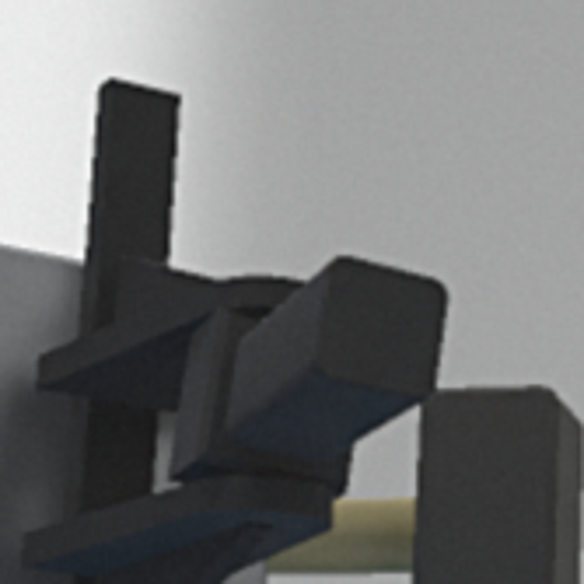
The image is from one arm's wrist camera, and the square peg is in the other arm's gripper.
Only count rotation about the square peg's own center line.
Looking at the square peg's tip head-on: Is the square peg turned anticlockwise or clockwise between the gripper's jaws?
Clockwise

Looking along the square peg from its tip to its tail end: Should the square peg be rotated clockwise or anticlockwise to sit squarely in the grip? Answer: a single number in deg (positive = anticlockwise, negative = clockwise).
6
